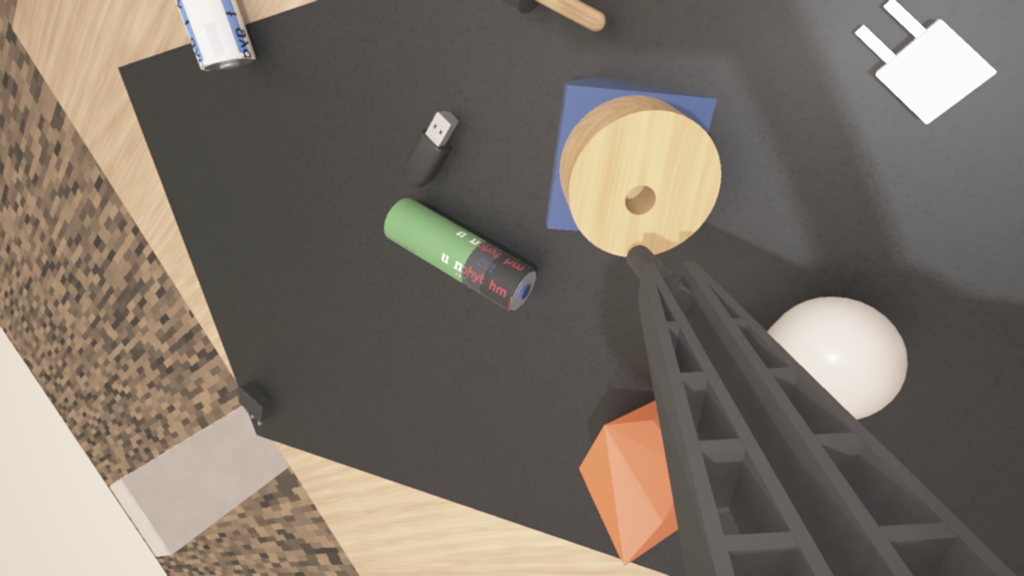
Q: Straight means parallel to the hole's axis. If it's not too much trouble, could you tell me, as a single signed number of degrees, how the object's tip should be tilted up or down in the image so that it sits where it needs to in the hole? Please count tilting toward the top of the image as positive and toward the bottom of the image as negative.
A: +8°
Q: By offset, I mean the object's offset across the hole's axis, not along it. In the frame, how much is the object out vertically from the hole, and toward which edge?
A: 17 mm, toward the bottom edge
